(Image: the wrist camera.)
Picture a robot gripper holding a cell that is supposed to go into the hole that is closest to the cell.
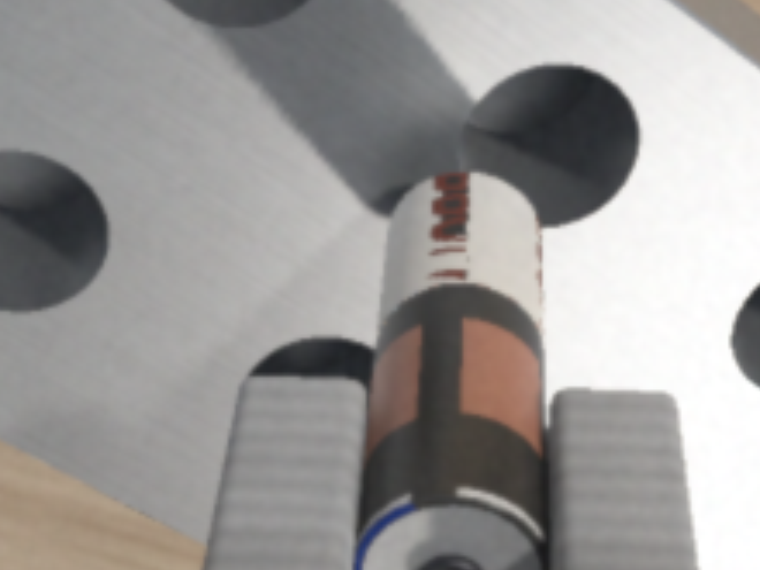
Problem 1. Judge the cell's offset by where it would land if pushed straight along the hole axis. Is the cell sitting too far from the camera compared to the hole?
Yes
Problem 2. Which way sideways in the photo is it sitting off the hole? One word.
left
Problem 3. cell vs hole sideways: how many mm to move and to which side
10.1 mm, right
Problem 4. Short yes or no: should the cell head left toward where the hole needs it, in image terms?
No
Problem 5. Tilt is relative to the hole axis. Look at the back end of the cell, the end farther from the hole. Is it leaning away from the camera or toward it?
Toward it
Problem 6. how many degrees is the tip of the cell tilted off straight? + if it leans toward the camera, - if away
-4°
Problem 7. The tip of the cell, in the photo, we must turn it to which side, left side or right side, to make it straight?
left
